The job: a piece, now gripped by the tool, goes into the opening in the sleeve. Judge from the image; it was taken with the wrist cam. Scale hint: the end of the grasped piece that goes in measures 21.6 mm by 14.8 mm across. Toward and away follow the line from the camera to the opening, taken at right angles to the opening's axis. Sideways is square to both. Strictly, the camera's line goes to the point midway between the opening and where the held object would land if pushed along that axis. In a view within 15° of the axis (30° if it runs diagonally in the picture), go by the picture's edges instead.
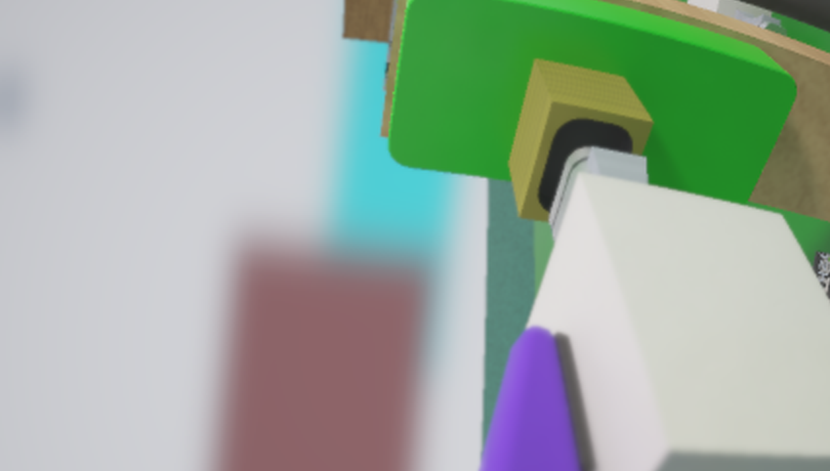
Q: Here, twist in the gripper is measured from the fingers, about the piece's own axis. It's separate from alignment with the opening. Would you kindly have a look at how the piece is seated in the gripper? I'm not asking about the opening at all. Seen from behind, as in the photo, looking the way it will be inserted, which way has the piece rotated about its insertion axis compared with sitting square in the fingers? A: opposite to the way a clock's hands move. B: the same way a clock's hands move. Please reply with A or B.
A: A
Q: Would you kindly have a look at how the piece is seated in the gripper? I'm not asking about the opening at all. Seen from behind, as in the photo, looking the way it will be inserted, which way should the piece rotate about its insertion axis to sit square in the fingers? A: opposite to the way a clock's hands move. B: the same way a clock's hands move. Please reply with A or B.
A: B
